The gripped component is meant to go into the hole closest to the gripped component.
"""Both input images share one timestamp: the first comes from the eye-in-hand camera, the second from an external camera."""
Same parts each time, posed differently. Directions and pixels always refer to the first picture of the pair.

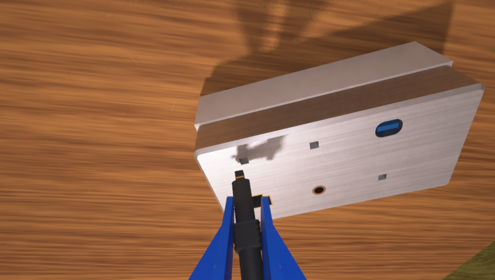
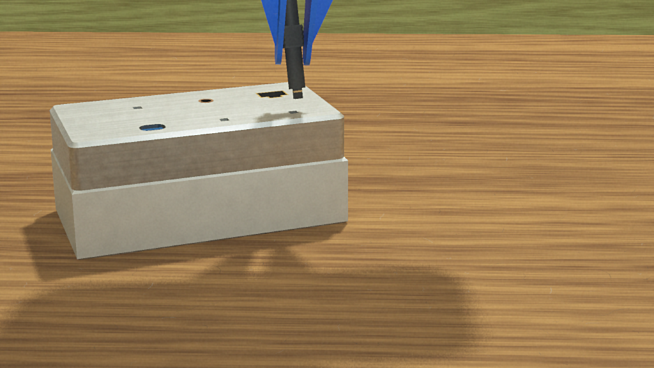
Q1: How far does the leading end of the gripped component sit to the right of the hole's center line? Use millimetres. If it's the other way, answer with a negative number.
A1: -2.3
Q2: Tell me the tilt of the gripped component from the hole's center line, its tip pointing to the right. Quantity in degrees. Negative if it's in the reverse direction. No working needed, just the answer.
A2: -4
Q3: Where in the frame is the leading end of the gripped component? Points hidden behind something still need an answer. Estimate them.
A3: x=239, y=172
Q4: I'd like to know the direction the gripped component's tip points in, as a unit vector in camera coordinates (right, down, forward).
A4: [-0.13, -0.78, 0.61]

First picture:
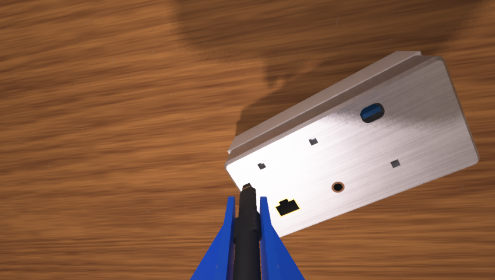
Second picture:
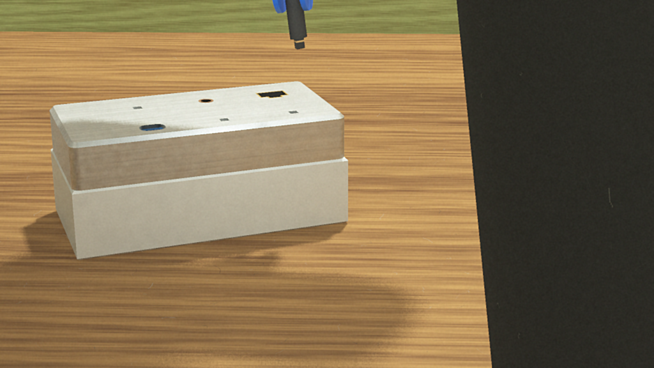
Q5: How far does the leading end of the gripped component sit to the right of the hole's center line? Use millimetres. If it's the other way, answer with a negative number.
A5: -4.5
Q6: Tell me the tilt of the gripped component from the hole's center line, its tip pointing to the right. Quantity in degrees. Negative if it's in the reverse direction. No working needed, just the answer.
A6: -7
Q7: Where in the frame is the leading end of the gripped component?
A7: x=247, y=186
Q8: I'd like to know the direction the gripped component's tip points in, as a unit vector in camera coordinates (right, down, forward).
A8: [0.01, -0.36, 0.93]

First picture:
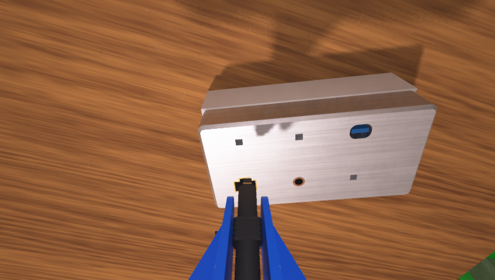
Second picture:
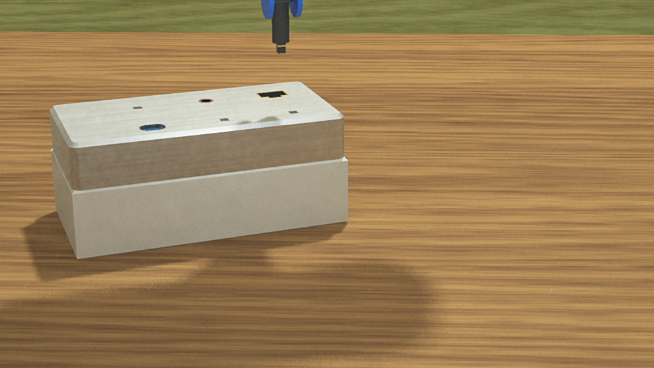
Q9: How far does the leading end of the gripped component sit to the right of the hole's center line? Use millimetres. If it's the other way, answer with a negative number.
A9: 4.4
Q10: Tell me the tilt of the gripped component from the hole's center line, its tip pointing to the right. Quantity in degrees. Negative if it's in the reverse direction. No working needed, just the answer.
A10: 0
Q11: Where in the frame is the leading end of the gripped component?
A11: x=247, y=181
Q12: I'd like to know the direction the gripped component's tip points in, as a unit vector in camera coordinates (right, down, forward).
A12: [0.00, -0.53, 0.85]
